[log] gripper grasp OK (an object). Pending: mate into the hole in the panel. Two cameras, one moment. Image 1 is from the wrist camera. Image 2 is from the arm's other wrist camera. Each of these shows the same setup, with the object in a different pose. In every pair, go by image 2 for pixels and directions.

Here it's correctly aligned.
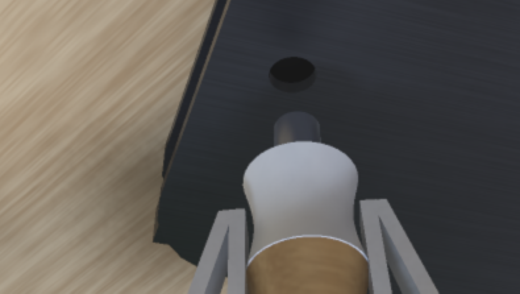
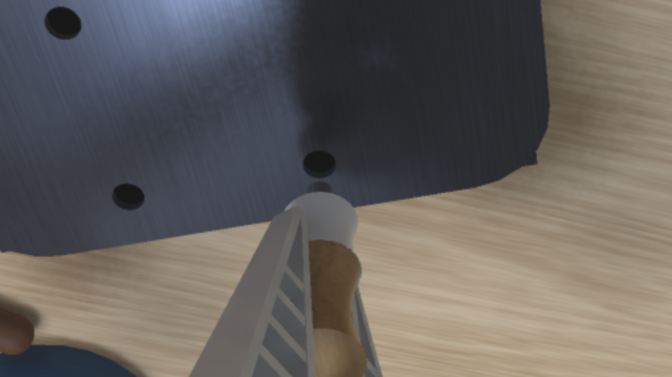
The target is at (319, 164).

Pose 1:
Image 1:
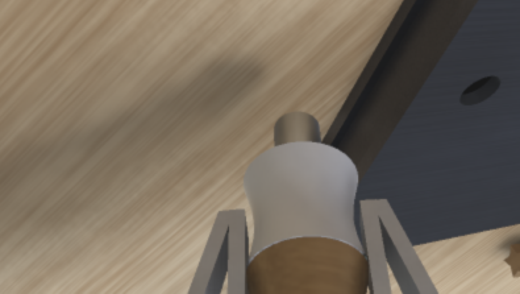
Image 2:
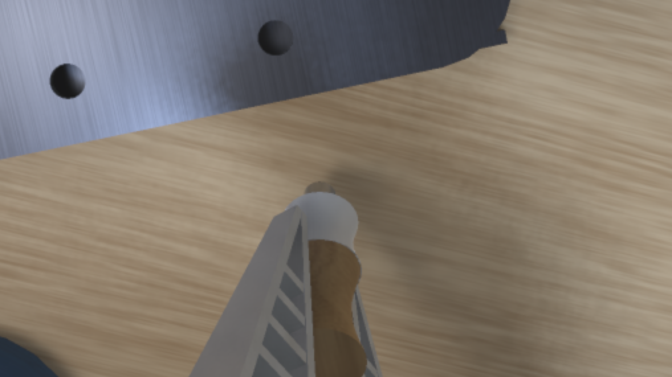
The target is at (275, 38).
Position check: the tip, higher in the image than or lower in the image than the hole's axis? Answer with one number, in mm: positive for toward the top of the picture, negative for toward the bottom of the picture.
-33.6
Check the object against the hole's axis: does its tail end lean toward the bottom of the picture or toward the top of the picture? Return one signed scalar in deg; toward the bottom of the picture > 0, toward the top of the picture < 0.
22
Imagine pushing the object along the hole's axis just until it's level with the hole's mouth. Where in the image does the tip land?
(319, 192)
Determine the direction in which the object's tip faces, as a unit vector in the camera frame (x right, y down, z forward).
[0.00, -0.45, 0.89]

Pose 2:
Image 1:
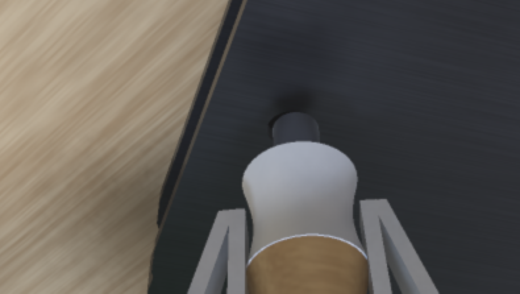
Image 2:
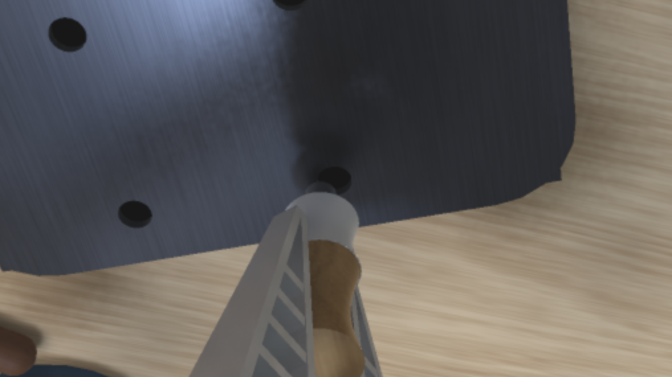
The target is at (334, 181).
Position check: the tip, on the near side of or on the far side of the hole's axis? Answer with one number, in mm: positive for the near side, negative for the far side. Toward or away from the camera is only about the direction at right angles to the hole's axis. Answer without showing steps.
-1.2
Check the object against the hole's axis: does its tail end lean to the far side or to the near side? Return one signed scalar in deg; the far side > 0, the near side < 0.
0
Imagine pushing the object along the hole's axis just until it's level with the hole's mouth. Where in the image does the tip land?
(320, 185)
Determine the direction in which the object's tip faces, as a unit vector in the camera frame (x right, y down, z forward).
[0.01, -0.45, 0.89]
